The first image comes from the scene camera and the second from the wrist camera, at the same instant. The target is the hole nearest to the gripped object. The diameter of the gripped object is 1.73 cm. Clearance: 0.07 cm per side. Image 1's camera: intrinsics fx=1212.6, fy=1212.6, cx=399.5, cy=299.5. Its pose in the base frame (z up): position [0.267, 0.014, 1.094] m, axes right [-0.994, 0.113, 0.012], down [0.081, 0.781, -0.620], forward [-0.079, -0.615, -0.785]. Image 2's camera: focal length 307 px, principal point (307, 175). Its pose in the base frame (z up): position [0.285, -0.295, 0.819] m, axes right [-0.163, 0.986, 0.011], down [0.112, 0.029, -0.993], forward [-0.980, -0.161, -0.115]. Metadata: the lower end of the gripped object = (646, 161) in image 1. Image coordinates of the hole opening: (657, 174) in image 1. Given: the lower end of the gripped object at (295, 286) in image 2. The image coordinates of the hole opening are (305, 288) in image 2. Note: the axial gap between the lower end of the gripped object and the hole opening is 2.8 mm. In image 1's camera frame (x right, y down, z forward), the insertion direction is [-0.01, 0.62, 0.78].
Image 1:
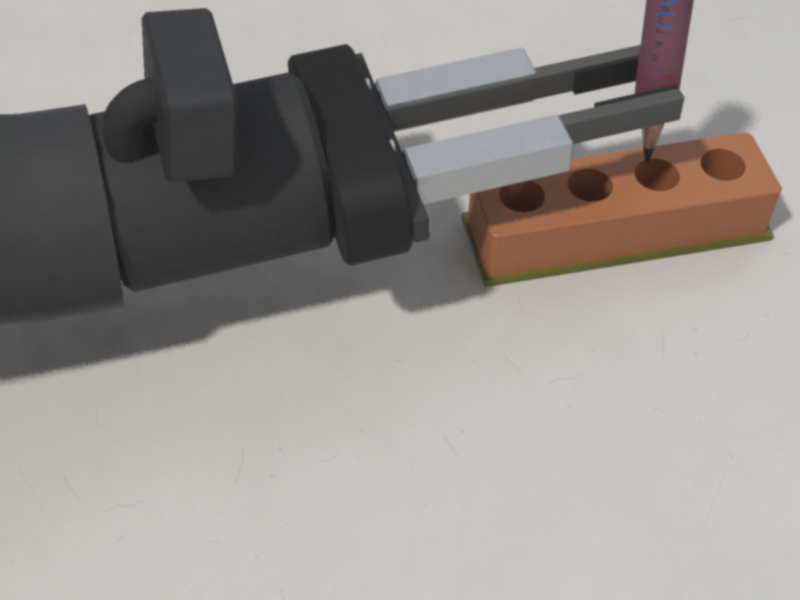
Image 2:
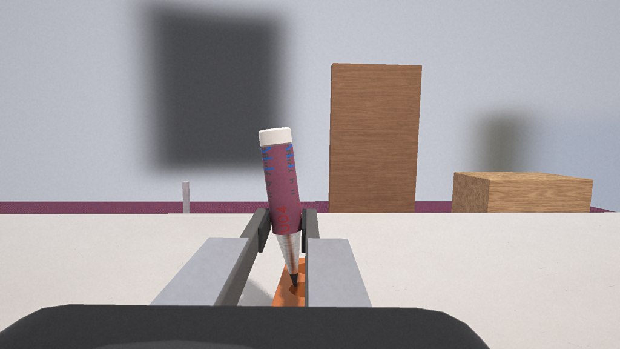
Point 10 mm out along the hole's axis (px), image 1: (661, 157)
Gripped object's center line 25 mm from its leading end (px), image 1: (654, 111)
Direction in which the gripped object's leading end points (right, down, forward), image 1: [0.03, 0.71, 0.70]
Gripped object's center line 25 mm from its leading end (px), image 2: (289, 244)
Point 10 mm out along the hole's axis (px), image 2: (305, 272)
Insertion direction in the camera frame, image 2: [-0.01, 0.99, 0.12]
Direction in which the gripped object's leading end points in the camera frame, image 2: [0.12, 0.99, 0.12]
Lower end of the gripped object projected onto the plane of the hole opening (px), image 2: (295, 291)
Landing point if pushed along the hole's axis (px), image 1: (645, 166)
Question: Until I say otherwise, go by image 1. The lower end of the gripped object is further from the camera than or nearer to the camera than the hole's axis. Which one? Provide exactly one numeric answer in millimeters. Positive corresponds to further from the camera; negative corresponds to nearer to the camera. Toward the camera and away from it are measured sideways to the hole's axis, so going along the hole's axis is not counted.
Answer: 3.4
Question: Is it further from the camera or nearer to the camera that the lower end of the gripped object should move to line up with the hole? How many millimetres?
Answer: Nearer, 3.4 mm
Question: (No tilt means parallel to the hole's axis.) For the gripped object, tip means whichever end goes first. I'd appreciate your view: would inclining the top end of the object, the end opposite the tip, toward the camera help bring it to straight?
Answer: Yes
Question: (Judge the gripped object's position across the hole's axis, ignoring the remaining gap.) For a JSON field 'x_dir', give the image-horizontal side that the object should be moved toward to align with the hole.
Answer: right
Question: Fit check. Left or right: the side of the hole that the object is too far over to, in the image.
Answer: Left
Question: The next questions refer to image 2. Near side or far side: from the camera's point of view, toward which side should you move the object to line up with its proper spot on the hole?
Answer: Far side
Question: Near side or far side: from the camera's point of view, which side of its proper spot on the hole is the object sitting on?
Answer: Near side
